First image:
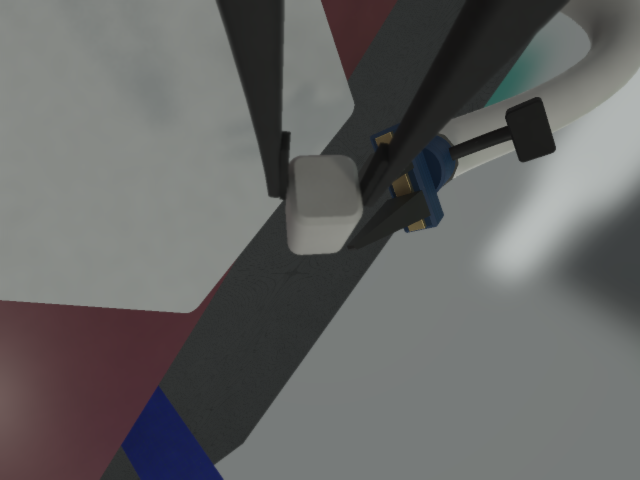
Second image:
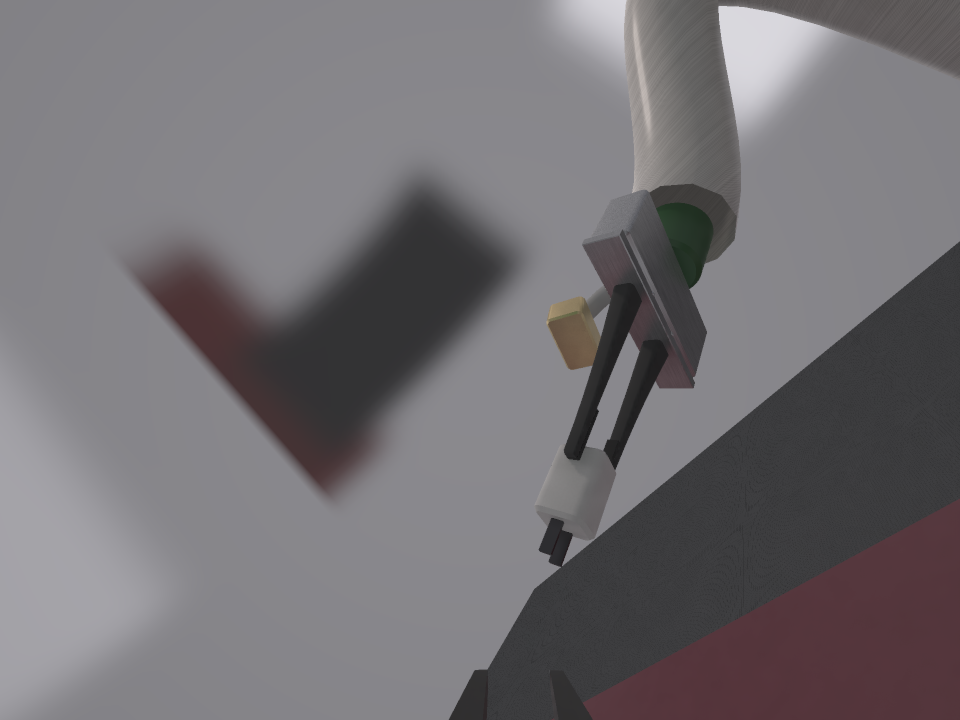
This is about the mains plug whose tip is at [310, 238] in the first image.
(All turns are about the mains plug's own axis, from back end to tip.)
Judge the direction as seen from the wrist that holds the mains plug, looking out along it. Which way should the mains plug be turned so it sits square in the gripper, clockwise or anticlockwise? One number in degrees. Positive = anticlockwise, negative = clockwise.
-8

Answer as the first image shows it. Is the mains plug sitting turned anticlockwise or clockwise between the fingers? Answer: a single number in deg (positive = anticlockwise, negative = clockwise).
8

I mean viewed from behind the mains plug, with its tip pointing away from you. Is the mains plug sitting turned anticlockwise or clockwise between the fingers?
anticlockwise

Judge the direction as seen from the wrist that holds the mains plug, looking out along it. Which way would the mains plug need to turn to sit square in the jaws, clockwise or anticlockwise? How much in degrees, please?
8 deg clockwise
